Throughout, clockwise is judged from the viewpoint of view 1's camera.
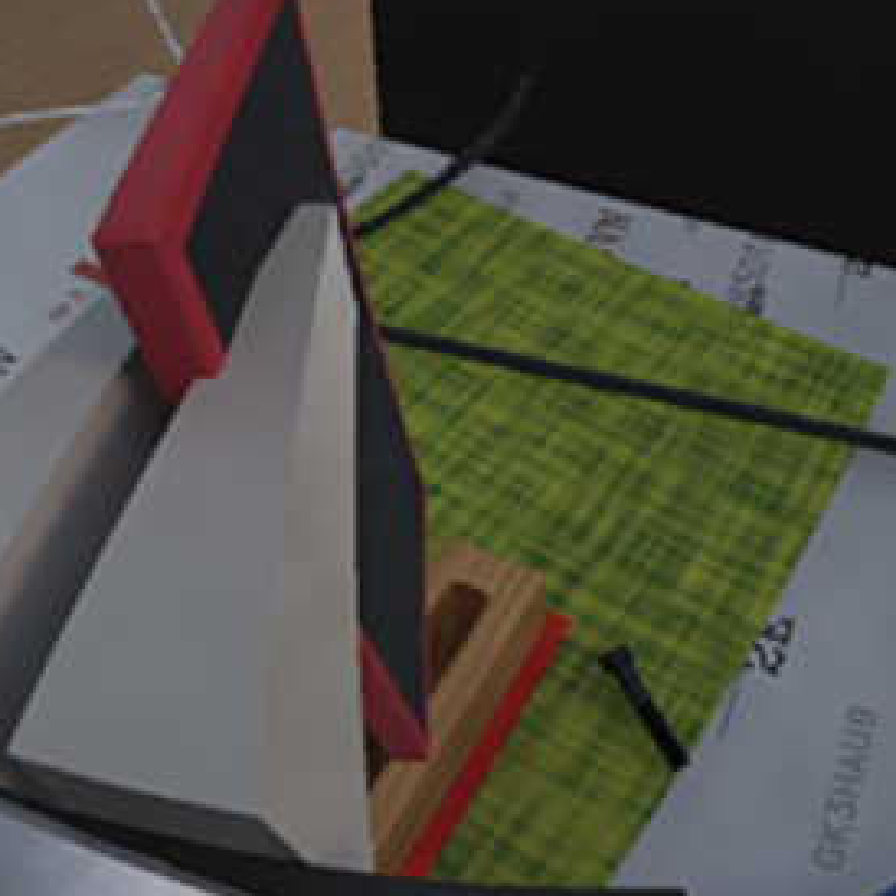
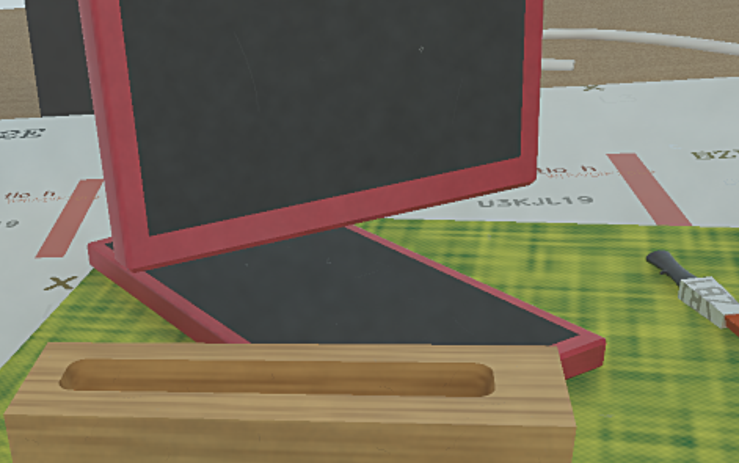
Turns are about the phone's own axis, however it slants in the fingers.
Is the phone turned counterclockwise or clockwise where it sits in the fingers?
counterclockwise
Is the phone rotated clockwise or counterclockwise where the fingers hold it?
counterclockwise
